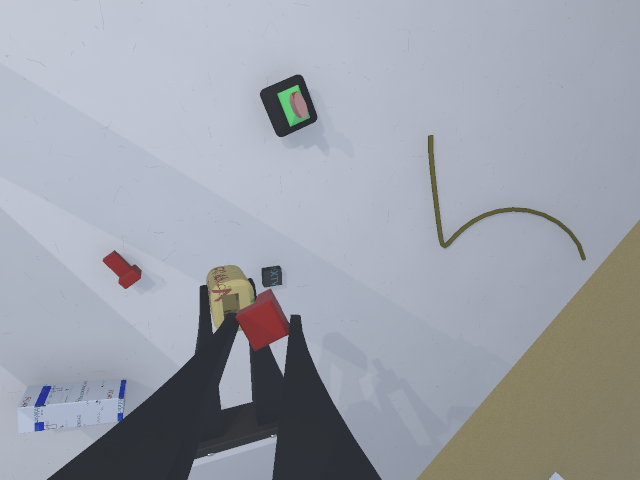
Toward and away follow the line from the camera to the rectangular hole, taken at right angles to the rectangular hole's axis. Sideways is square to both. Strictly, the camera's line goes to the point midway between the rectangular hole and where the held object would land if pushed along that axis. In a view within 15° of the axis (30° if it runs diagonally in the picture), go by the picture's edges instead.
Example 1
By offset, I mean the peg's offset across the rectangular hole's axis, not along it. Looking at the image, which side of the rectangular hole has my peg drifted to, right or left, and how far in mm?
Right, 15.1 mm
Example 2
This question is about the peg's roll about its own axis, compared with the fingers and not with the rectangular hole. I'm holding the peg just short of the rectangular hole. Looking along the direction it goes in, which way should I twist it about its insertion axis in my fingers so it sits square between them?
Clockwise
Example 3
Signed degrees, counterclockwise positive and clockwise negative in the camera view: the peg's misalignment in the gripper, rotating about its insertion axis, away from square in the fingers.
29°
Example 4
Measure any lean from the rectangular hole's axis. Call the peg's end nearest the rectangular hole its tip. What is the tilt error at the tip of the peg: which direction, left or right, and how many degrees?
Right, 17°
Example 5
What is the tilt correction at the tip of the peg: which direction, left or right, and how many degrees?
Left, 17°
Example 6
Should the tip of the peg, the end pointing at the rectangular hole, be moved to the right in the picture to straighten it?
No
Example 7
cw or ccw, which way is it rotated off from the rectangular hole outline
ccw
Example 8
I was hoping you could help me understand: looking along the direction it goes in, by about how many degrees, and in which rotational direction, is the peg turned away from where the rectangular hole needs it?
23° counterclockwise
